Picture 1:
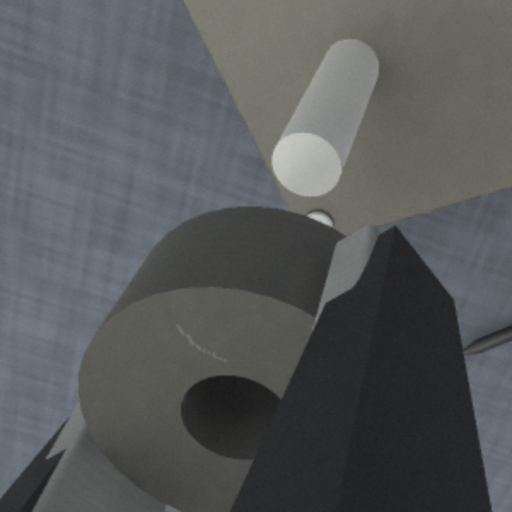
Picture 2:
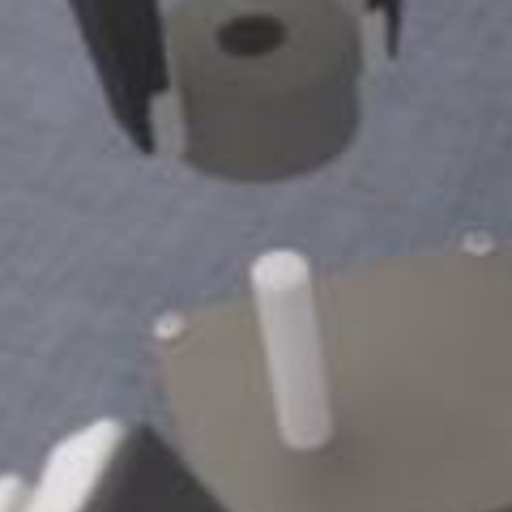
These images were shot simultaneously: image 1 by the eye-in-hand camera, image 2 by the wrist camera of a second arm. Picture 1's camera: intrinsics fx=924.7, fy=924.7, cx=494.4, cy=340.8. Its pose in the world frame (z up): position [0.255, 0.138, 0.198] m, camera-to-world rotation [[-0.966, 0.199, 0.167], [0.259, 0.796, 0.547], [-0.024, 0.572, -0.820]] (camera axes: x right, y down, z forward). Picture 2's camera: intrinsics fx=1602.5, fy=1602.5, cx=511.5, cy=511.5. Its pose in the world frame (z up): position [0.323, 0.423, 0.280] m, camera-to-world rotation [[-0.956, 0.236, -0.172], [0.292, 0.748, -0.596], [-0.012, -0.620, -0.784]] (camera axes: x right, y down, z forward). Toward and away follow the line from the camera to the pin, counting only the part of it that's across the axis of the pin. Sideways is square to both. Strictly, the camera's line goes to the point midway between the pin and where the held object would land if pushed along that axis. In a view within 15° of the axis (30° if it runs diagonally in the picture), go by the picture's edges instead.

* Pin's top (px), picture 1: (306, 165)
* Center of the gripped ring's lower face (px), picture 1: (272, 326)
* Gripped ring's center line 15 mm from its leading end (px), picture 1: (242, 402)
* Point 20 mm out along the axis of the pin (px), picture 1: (279, 225)
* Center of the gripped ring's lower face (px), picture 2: (265, 122)
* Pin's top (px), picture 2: (279, 270)
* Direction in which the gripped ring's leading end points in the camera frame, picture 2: [0.01, 0.62, 0.78]
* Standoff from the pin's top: 38.9 mm
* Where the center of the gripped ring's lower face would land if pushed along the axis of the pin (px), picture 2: (292, 285)
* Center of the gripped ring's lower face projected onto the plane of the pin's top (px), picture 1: (326, 190)
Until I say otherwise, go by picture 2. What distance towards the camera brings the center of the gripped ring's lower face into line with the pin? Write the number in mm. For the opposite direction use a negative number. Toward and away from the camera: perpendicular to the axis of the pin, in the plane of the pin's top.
-4.6
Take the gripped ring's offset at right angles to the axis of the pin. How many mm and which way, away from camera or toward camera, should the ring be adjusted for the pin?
4.6 mm away from the camera.
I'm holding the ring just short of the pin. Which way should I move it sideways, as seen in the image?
Left.
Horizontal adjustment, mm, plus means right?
-2.0 mm
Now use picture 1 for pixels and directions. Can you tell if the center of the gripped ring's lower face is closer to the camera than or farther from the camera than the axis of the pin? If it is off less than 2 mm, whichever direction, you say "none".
Farther
